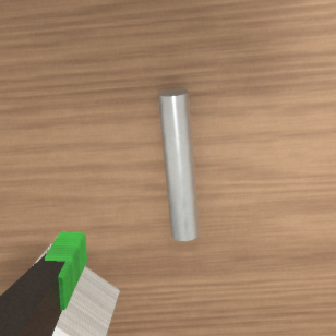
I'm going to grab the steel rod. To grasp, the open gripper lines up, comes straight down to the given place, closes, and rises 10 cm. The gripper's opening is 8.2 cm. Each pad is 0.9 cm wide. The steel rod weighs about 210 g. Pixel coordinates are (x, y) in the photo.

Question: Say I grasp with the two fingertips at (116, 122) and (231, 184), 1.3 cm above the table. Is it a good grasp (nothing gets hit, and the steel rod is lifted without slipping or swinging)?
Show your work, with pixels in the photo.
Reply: Way in: clear.
The fingers overlap it by 0.6 cm from their tips.
They meet a corner or a slope.
That's too steep for friction to hold.
Answer: No.
